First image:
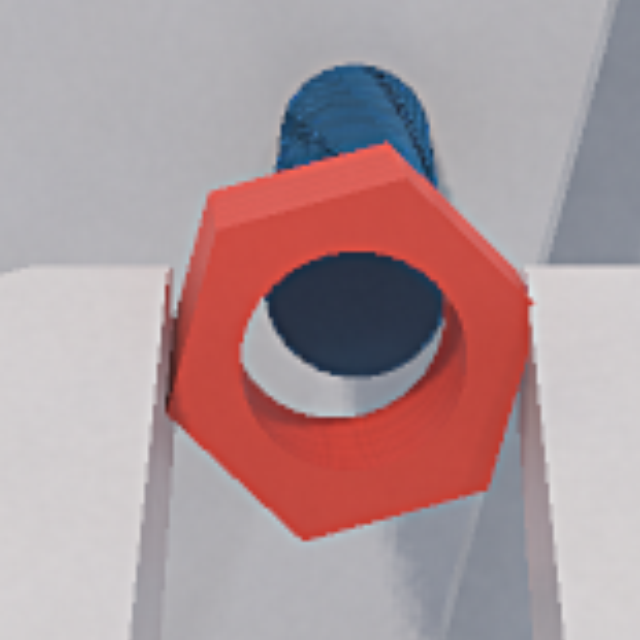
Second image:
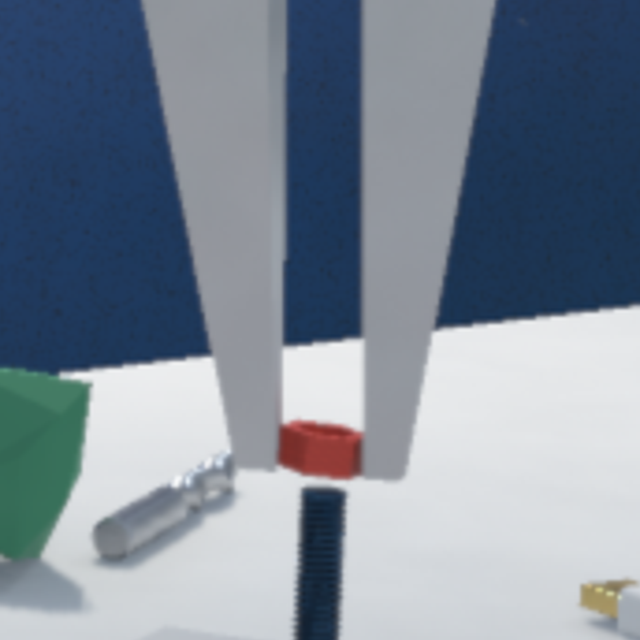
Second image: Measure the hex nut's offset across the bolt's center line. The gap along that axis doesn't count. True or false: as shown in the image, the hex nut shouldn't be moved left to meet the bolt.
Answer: True
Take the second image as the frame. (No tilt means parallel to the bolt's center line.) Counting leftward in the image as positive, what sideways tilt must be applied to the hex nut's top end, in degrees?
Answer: 5°
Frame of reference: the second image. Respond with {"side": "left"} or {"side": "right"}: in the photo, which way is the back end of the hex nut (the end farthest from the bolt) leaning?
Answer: {"side": "right"}
